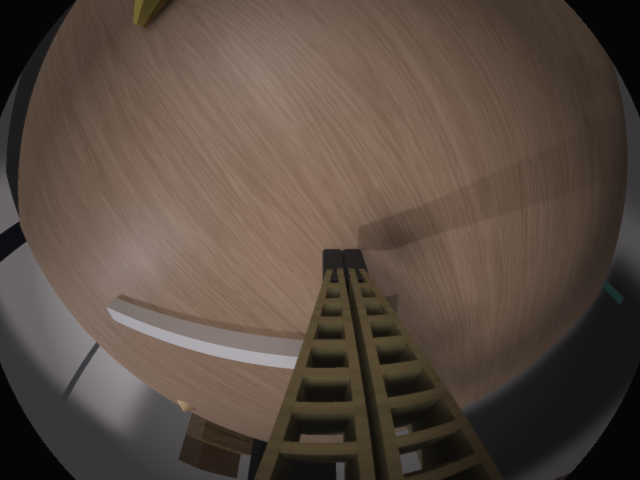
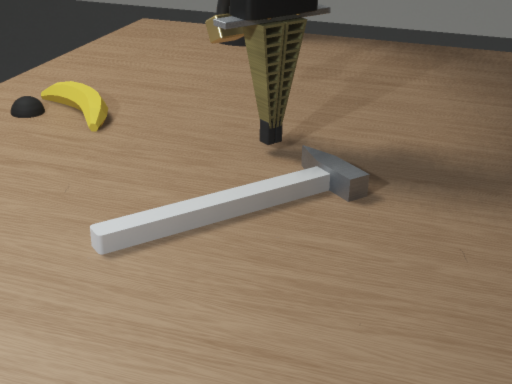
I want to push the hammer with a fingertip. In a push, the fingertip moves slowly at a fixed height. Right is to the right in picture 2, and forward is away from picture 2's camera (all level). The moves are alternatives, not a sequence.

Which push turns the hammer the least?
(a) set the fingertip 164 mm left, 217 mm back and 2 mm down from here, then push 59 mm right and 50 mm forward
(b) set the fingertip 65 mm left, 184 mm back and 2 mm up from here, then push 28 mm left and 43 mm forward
(a)

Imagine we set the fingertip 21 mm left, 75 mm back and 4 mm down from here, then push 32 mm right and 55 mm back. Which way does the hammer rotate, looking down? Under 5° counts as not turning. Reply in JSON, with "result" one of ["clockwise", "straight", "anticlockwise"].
{"result": "anticlockwise"}

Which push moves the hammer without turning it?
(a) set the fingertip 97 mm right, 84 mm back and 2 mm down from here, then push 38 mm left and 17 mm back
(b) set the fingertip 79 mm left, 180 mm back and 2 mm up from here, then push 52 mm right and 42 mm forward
(b)
